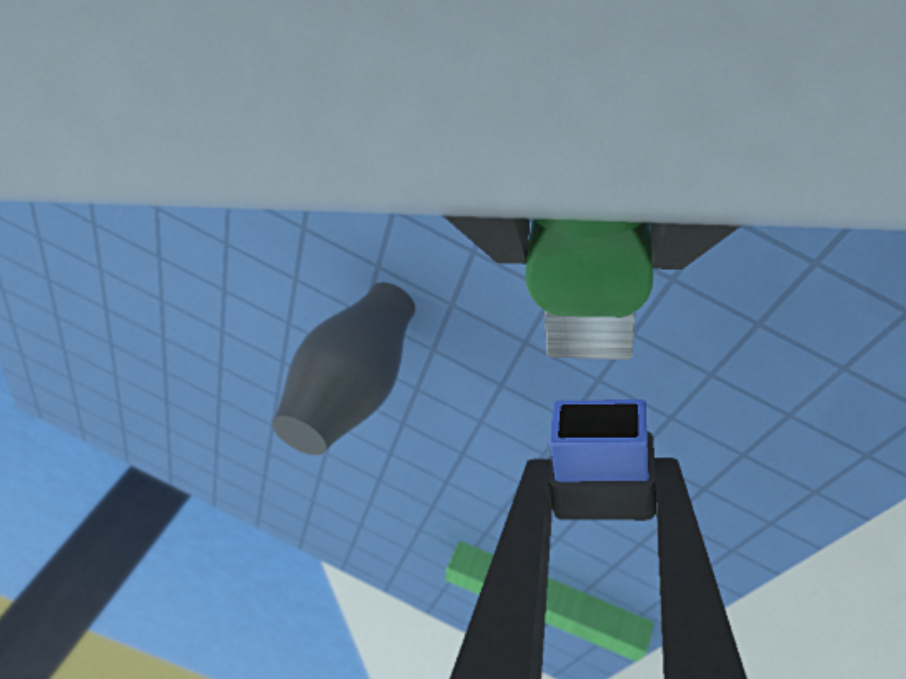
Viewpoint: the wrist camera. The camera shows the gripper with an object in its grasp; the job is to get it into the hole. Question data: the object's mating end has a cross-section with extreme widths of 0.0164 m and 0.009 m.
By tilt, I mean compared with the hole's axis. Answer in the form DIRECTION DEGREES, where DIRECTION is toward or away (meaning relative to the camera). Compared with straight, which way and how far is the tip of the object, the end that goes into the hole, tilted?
away 9

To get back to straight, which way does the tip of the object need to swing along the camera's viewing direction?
Toward the camera

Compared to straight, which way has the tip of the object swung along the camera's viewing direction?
Away from the camera

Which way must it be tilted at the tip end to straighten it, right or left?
right

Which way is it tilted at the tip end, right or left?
left

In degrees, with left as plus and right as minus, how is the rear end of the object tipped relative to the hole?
-3°
